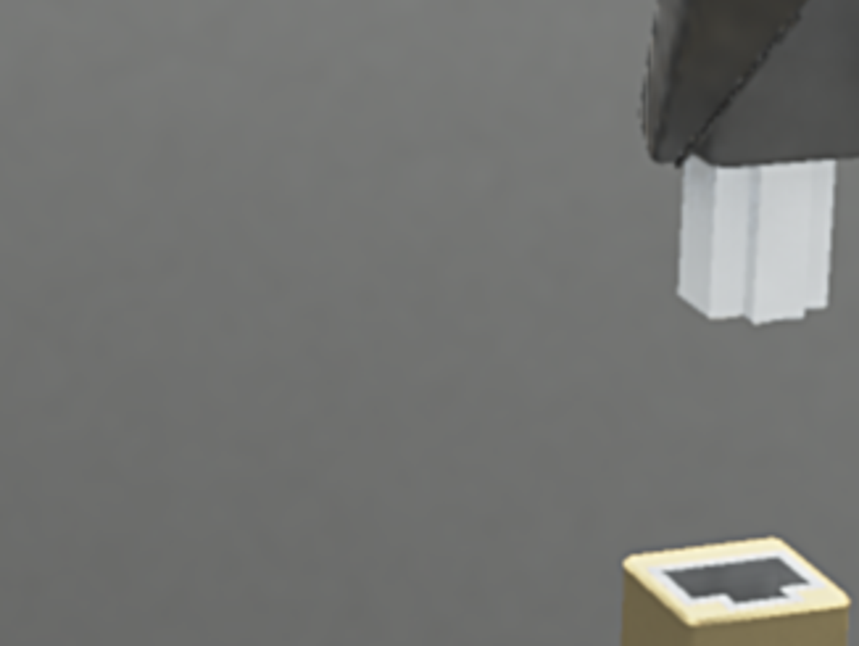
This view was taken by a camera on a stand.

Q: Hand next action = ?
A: It's lined up and straight, so slide it straight in.
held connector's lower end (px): (752, 302)
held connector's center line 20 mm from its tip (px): (763, 88)
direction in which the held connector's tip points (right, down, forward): [-0.04, 0.96, 0.29]
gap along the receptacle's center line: 27 mm
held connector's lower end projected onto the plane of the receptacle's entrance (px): (737, 579)
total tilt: 0°
